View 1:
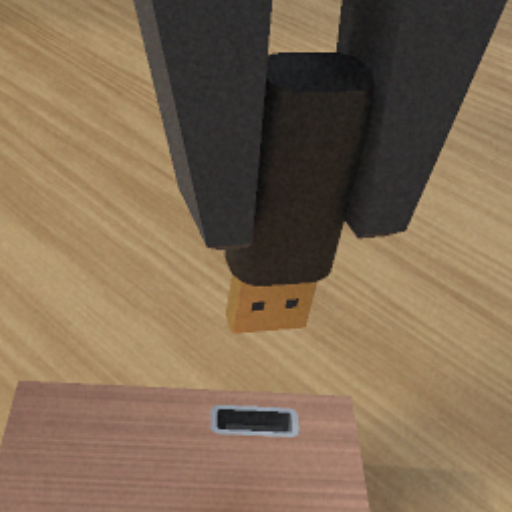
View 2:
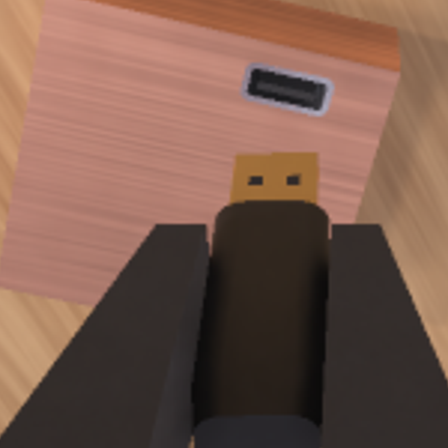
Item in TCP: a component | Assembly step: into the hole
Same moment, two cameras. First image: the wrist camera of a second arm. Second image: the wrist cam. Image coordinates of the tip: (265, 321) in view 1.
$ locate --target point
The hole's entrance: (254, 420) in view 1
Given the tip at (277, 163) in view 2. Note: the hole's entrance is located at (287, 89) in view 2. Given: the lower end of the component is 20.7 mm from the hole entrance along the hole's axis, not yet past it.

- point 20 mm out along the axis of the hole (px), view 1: (265, 324)

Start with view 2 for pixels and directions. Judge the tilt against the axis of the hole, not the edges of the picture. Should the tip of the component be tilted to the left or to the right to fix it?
The tip should be tilted to the right.

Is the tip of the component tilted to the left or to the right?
The tip is tilted to the left.
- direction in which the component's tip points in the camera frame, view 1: [-0.12, 0.68, 0.72]

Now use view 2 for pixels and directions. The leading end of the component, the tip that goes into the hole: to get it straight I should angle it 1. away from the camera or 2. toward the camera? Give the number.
1

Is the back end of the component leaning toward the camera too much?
No

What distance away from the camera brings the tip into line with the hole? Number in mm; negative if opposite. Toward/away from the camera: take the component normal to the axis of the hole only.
-0.2
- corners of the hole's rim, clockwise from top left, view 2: (252, 67), (328, 84), (320, 111), (245, 94)
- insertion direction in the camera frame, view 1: [-0.07, 0.78, 0.62]
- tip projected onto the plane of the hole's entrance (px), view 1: (254, 421)
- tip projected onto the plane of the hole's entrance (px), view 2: (286, 90)

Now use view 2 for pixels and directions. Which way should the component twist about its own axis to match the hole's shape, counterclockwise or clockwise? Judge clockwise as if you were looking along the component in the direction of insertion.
clockwise
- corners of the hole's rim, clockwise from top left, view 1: (217, 409), (291, 412), (292, 433), (216, 429)
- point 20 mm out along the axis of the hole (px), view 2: (278, 160)
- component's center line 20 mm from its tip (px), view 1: (286, 218)
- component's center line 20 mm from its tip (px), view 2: (269, 274)
